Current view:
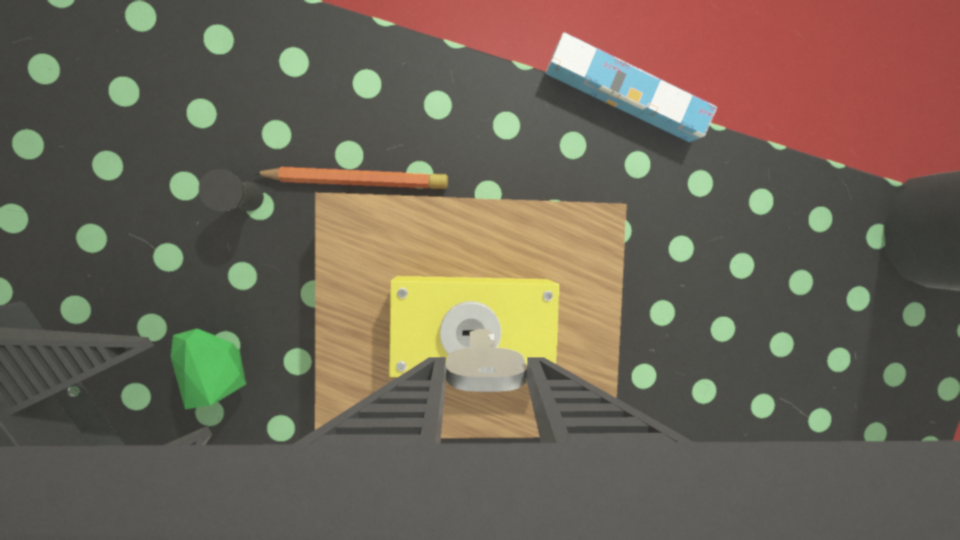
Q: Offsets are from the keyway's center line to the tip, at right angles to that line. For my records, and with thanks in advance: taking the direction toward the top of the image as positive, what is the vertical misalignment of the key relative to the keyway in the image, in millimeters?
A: +12.9 mm
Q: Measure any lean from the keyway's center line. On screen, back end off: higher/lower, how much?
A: Lower, 5°
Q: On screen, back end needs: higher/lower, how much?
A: Higher, 5°
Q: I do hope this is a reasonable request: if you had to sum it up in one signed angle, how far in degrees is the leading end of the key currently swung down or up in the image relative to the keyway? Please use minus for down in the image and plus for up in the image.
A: +5°
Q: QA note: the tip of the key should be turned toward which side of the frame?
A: Left
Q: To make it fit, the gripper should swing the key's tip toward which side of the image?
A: Left
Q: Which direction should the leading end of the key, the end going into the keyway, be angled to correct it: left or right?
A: left
